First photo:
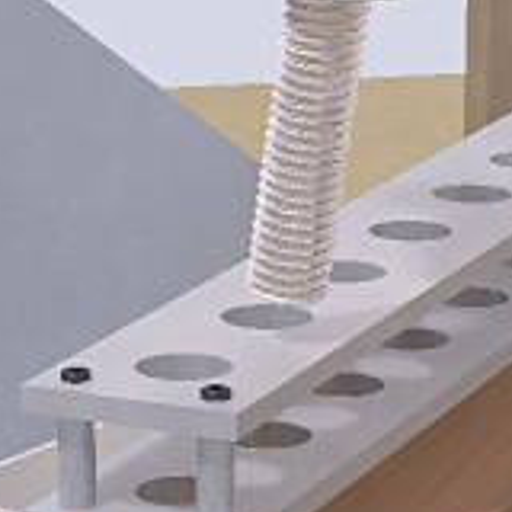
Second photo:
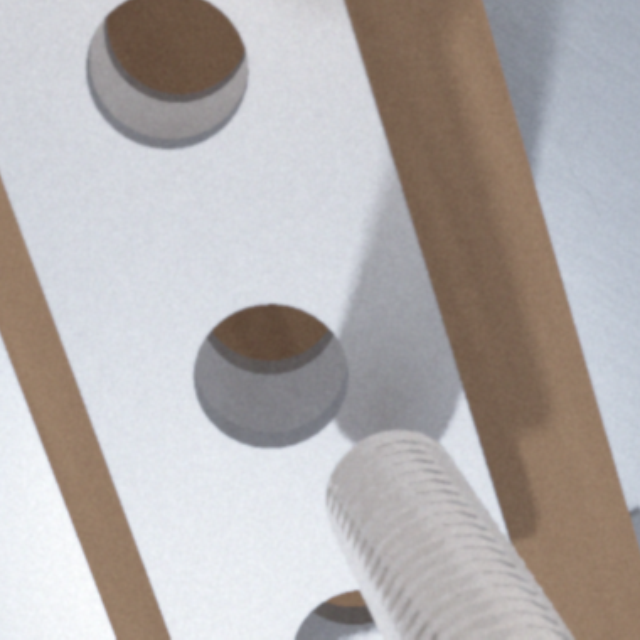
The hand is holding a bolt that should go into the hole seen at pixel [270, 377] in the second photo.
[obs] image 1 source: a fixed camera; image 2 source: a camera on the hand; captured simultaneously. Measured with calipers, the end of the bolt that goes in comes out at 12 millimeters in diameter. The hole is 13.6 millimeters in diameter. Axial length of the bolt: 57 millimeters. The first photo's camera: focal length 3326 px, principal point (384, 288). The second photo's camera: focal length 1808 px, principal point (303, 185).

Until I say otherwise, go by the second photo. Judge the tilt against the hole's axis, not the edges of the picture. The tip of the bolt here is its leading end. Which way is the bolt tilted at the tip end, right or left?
Left
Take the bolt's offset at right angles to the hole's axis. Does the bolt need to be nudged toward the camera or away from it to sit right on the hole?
Toward it
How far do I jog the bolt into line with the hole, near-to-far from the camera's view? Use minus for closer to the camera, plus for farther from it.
-8.5 mm
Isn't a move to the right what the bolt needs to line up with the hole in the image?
No
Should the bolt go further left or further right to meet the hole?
left
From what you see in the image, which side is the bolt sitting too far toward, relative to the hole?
The right
